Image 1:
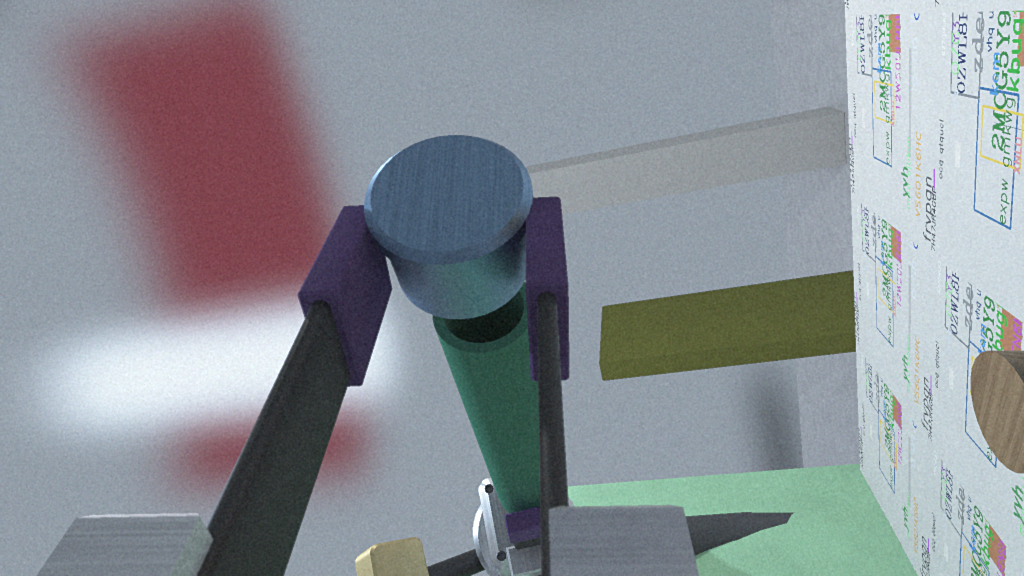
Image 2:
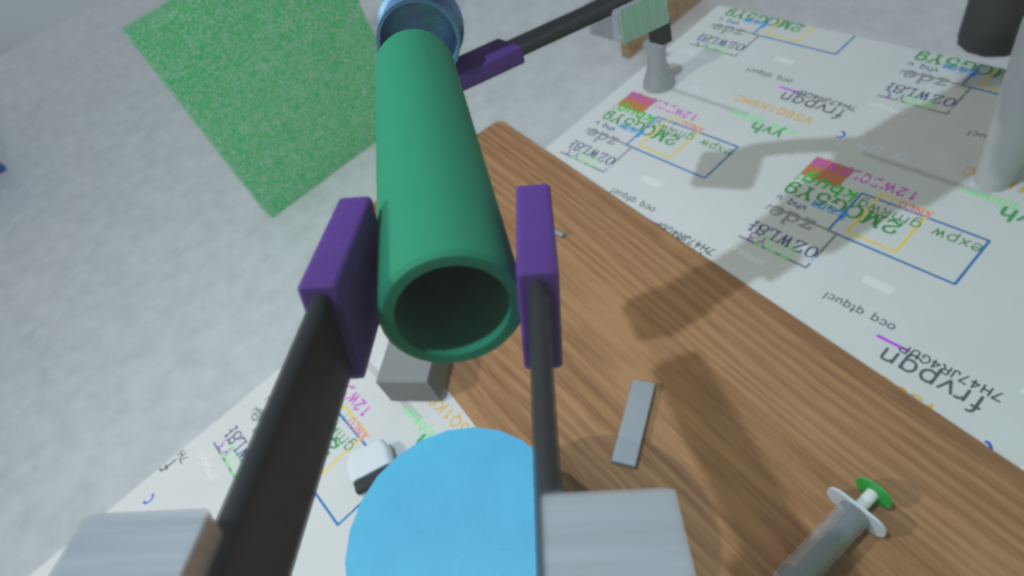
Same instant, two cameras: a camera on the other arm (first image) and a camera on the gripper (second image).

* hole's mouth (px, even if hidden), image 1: (463, 261)
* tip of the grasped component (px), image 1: (483, 308)
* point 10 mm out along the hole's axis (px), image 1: (468, 285)
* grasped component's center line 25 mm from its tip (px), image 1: (496, 359)
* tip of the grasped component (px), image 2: (415, 70)
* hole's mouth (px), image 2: (418, 43)
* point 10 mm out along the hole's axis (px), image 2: (417, 51)
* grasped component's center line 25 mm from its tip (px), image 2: (420, 98)
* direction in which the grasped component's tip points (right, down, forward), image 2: [-0.17, -0.61, 0.77]
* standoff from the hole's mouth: 22.3 mm
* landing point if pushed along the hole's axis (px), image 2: (418, 50)
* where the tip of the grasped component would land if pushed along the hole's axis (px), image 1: (473, 258)
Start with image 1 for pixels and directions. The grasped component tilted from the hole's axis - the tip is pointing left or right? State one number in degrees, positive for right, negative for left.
-2
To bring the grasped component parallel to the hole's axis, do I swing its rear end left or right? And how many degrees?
2° left
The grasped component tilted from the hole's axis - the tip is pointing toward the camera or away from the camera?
away
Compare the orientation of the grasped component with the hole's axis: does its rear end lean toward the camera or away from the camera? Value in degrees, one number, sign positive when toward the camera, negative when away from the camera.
6
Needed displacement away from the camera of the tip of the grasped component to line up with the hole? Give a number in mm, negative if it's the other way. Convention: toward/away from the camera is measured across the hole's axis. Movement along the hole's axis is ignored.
-0.3
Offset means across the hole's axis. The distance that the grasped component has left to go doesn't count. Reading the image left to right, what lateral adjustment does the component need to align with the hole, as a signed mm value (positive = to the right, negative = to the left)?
-2.4 mm
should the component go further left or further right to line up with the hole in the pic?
further left
